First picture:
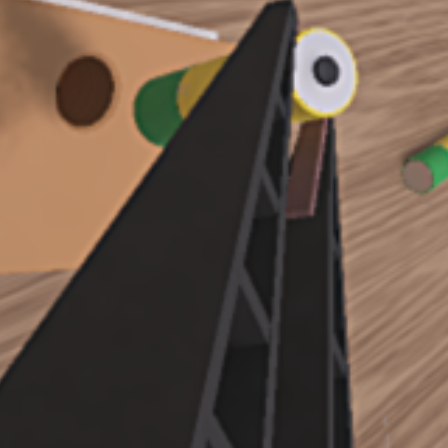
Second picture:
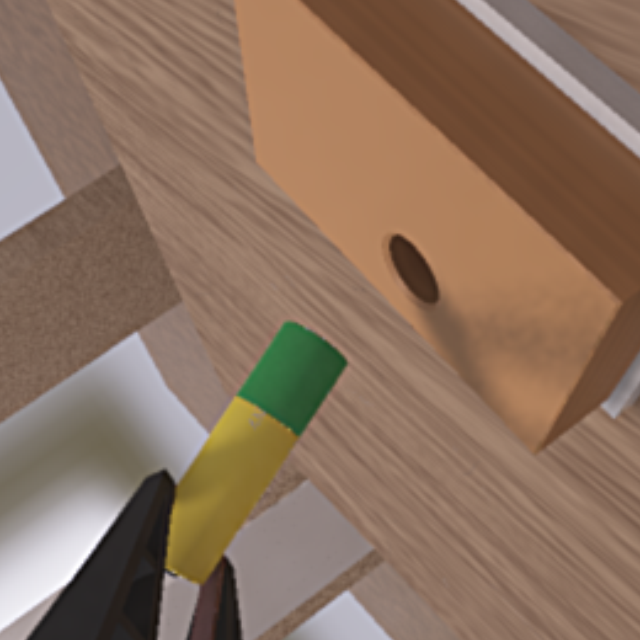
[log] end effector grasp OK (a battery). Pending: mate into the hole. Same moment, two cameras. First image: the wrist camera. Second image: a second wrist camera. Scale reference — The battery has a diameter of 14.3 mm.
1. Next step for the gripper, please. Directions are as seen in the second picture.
Swing the battery's tail end 21° toward the top of the picture and 5° toward the viewer, pivoting on its leading end. Shift the battery 0.6 mm toward the top of the picture and 1.4 mm away from the viewer. Then guide it straight in.
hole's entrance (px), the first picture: [89, 92]
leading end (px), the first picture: [165, 111]
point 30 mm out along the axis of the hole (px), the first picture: [194, 111]
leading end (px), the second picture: [317, 341]
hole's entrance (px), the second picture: [410, 272]
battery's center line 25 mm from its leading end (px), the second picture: [243, 453]
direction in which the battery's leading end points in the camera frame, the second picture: [0.55, -0.84, 0.01]
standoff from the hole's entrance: 23.5 mm
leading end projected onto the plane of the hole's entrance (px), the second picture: [414, 273]
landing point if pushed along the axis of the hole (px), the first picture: [84, 96]
